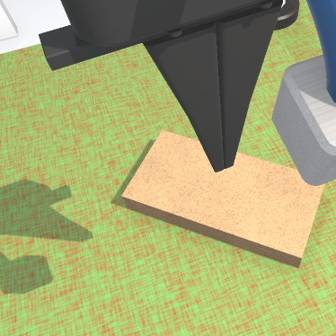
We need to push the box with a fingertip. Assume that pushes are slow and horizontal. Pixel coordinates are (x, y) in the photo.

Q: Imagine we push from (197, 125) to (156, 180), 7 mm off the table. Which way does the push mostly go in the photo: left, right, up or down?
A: down

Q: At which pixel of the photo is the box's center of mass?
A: (225, 193)

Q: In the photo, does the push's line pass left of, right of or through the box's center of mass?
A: Left of it

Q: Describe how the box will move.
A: It slides, and turns counterclockwise by about 25° (seen from above).
